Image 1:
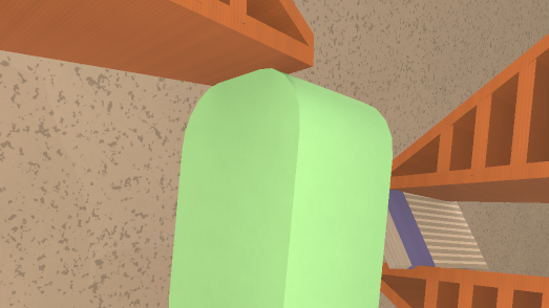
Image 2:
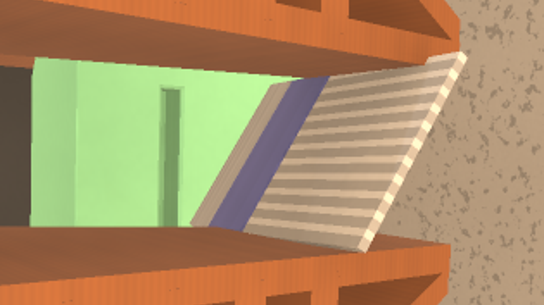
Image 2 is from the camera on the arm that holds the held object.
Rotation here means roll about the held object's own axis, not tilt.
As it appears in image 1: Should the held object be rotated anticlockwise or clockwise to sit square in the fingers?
clockwise
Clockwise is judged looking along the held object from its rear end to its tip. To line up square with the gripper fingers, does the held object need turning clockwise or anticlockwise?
anticlockwise
